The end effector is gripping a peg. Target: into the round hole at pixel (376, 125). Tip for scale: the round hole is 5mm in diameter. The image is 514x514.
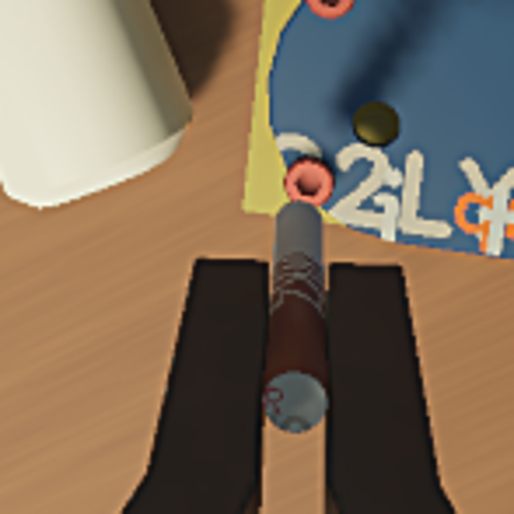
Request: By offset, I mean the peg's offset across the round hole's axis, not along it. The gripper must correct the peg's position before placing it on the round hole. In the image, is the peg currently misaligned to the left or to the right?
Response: To the left

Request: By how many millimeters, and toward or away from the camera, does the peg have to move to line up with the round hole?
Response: 8.4 mm toward the camera.

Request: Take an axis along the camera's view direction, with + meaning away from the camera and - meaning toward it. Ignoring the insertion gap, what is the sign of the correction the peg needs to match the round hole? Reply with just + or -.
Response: -

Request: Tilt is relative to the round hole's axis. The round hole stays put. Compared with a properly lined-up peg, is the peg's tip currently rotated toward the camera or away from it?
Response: The tip is rotated 1.7° away from the camera.

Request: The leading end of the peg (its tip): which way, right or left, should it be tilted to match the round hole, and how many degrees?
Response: Right, 5.1°
